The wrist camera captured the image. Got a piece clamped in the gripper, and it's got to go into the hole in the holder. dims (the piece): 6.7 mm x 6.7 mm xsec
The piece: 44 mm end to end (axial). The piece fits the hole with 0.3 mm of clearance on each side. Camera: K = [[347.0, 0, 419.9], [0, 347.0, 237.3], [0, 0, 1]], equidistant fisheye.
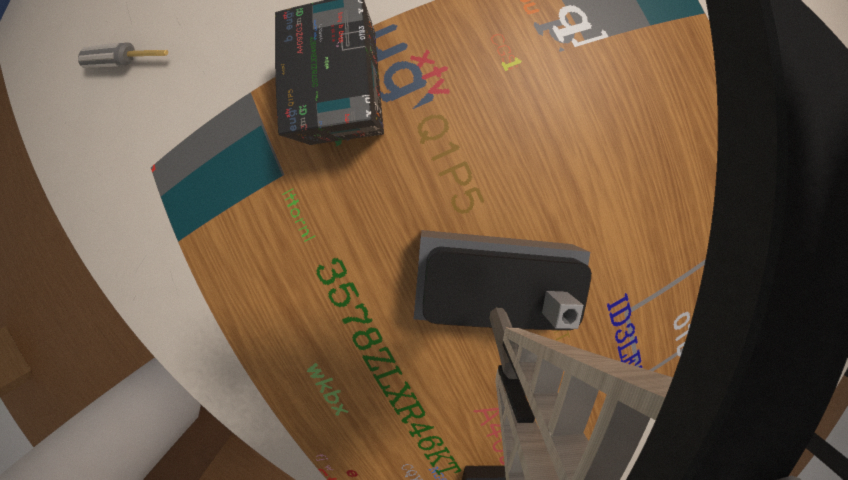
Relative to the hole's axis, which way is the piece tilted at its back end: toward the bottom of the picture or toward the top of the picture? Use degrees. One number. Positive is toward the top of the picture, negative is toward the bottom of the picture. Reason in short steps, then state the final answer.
Tip at (498,315)
10 mm back along its center line: (501,324)
If it were straight, that would be at (503,325)
The difference has a component of 0.3 px toward the top of the picture
At about 2.43 px/mm, that's 0.3 / 2.43 = 0.1 mm
Its back end leans asin(0.1 / 10) = 1° that way, so its tip points toward the bottom of the picture
Answer: 1

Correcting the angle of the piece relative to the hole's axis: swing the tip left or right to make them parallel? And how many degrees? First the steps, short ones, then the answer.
Tip at (498,315)
10 mm back along its center line: (501,324)
If it were straight, that would be at (503,325)
The difference has a component of 2.0 px left
At about 2.57 px/mm, that's 2.0 / 2.57 = 0.8 mm
Its back end leans asin(0.8 / 10) = 5° that way, so its tip points right
Answer: Left, 5°

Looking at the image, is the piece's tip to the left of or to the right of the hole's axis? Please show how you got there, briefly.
Tip at (498,315), hole at (569,317)
Gap along the axis ≈ 6.6 mm
Pushed straight in, it lands at (495,309)
Its miss has a component of 76.2 px left
Scale that way ≈ 2.17 px/mm
Offset = 76.2 / 2.17 = 35.1 mm
Answer: Left

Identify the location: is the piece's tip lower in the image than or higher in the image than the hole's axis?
Higher
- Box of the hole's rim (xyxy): [562, 309, 577, 324]
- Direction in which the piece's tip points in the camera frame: [0.09, -0.14, 0.99]
